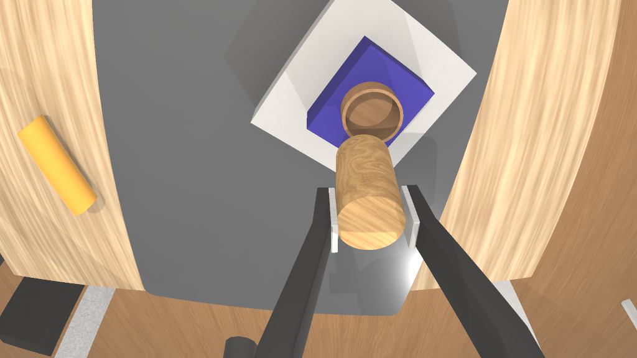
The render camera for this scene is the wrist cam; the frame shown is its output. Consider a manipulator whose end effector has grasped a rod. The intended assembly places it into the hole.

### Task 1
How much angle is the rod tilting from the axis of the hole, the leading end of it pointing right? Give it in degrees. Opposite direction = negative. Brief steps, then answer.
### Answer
Leading end at (363, 158)
30 mm back along its center line: (367, 195)
If it were straight, that would be at (371, 195)
The difference has a component of 3.9 px left
At about 2.42 px/mm, that's 3.9 / 2.42 = 1.6 mm
Its tail end leans asin(1.6 / 30) = 3° that way, so its leading end points right
=> +3
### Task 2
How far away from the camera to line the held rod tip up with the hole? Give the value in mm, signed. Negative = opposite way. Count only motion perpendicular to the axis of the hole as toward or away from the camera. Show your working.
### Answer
Leading end at (363, 158), hole at (373, 117)
Gap along the axis ≈ 9.1 mm
Pushed straight in, it lands at (360, 149)
Its miss has a component of 27.2 px farther from the camera
Scale that way ≈ 1.81 px/mm
Offset = 27.2 / 1.81 = 15.0 mm
=> -15.0
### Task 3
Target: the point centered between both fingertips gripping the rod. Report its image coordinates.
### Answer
(367, 199)
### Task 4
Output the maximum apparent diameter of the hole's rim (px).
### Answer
55 px
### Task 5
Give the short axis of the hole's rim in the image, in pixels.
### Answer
50 px
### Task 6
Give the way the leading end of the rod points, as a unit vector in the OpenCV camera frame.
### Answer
[0.04, -0.55, 0.83]
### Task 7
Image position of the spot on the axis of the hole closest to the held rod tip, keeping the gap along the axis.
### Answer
(376, 125)
